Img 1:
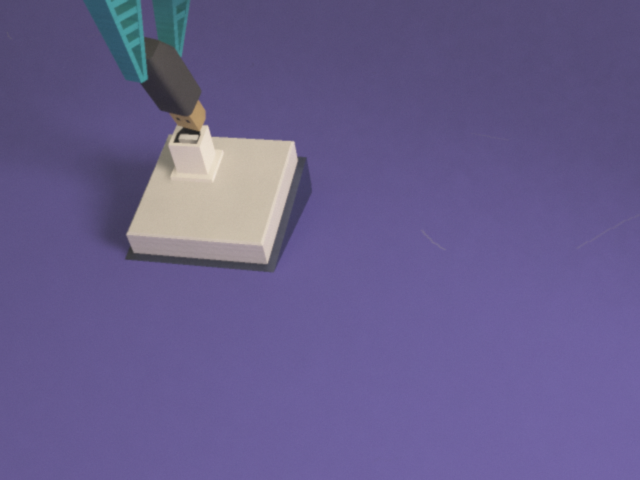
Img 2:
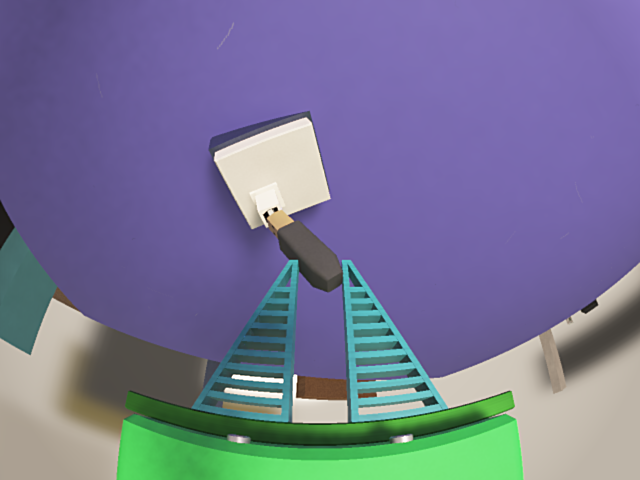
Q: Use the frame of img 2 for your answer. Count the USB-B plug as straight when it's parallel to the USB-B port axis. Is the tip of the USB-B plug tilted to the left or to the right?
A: The tip is tilted to the left.
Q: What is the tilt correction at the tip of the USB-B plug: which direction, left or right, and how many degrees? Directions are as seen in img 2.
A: Right, 19°
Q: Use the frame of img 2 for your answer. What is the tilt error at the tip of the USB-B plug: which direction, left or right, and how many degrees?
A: Left, 19°
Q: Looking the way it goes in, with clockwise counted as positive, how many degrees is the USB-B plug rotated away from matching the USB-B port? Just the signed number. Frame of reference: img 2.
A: +12
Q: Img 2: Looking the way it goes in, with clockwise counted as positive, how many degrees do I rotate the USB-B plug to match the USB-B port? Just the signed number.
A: -12
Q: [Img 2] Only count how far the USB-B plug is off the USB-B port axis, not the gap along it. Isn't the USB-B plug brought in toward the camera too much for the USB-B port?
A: Yes
